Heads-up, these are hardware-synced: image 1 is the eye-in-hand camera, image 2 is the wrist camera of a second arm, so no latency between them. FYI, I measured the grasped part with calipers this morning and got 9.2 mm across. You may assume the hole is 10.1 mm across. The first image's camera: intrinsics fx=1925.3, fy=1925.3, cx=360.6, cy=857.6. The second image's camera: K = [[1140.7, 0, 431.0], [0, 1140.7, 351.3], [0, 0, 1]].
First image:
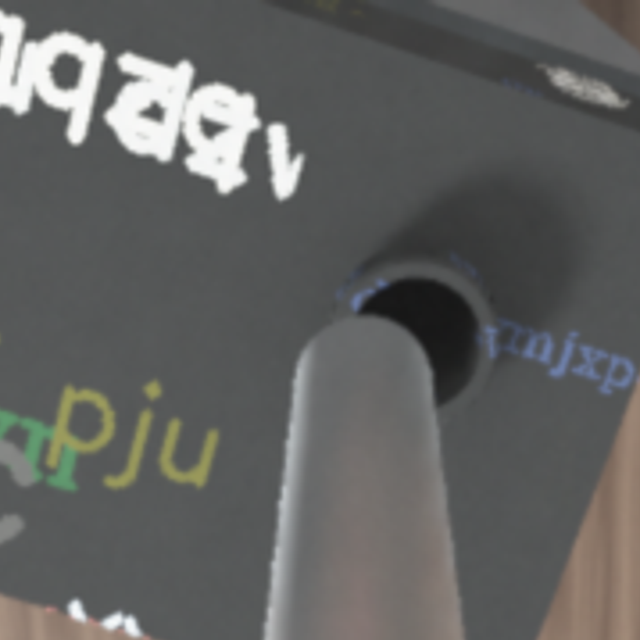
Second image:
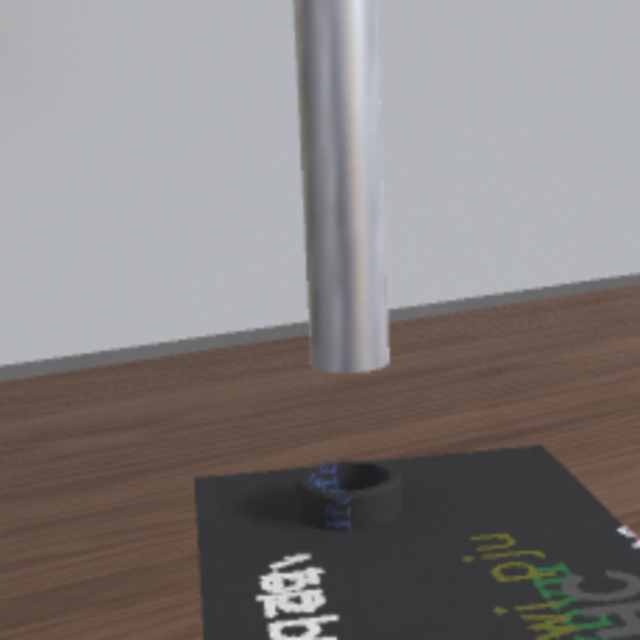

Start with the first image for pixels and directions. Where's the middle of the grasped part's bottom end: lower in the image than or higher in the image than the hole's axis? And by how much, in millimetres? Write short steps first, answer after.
Tip at (363, 384), hole at (415, 345)
Gap along the axis ≈ 15.5 mm
Pushed straight in, it lands at (363, 331)
Its miss has a component of 14.2 px up in the image
Scale that way ≈ 13.38 px/mm
Offset = 14.2 / 13.38 = 1.1 mm
So: higher, 1.1 mm
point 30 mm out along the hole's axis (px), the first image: (427, 461)
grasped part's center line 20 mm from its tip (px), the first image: (363, 471)
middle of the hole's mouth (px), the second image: (348, 476)
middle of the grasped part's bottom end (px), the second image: (350, 362)
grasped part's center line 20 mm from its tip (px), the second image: (343, 192)
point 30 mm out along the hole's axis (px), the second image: (338, 236)
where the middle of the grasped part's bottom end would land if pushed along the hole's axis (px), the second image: (355, 487)
